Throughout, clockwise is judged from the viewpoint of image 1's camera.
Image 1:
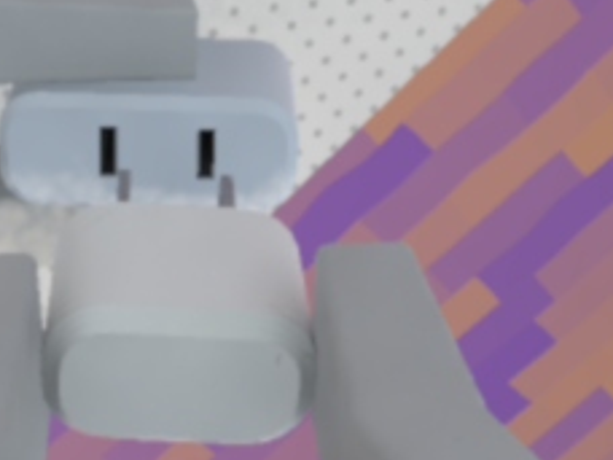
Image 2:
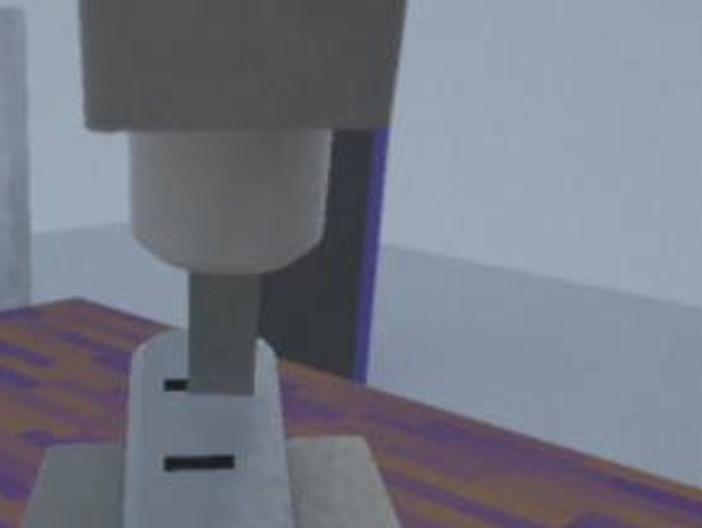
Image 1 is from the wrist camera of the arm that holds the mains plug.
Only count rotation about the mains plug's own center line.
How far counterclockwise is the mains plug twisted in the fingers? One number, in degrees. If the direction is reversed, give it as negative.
-5.5
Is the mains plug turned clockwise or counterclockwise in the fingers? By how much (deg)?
5.5° clockwise
